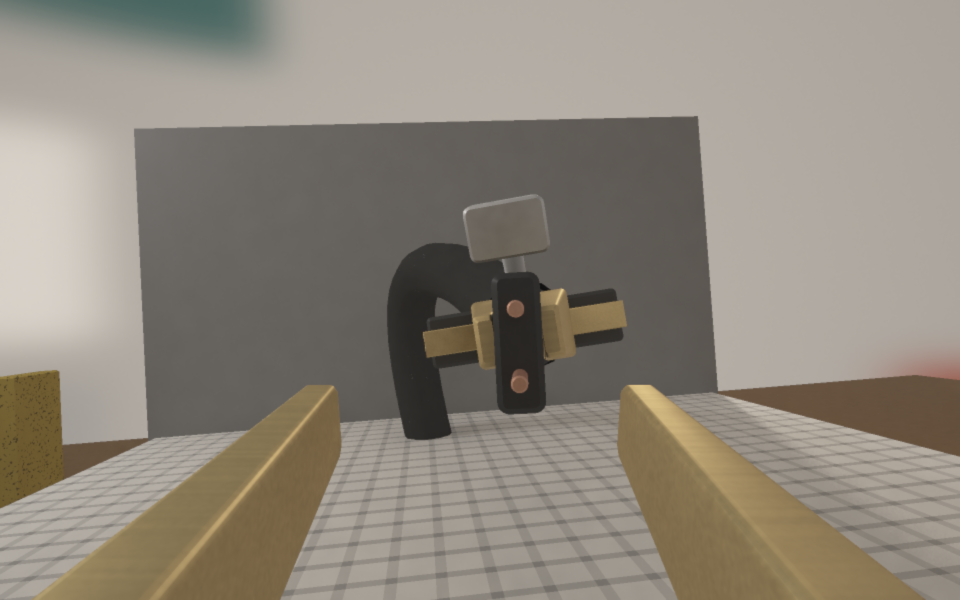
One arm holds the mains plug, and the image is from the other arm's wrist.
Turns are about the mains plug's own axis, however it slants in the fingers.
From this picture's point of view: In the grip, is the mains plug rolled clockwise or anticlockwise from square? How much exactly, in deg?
clockwise, 6°
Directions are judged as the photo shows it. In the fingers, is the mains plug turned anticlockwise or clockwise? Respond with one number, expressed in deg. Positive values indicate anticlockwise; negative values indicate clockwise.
-6
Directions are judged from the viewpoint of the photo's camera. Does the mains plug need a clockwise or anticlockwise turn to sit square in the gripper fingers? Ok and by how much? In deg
anticlockwise, 6°
